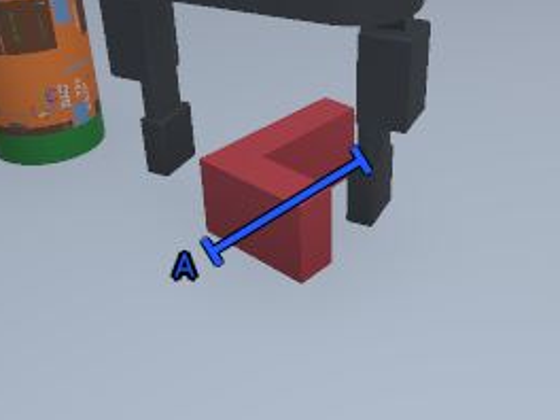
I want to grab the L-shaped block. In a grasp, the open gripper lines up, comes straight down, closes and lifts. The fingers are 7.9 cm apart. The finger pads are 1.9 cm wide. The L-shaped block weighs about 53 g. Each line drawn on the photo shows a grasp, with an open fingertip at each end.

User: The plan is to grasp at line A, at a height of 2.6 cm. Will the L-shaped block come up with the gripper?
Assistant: Yes
